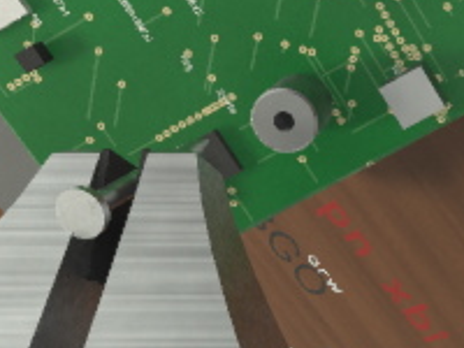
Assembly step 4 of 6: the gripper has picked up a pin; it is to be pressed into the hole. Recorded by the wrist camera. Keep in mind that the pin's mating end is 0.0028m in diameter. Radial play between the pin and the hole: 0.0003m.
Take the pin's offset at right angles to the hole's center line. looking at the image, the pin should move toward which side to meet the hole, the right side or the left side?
the right side

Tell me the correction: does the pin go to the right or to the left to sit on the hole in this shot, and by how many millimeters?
To the right, 7.9 millimeters

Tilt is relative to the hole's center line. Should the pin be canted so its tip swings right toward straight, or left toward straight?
Left
